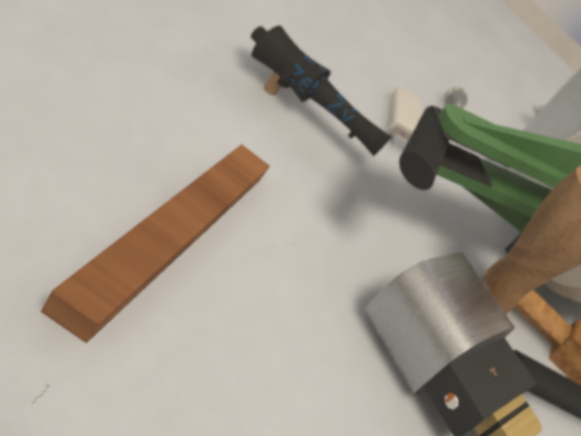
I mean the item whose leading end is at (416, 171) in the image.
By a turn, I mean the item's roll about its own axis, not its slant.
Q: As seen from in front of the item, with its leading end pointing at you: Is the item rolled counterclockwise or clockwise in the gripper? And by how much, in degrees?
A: 19 deg clockwise

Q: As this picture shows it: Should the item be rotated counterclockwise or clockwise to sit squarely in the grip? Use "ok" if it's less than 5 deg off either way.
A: counterclockwise
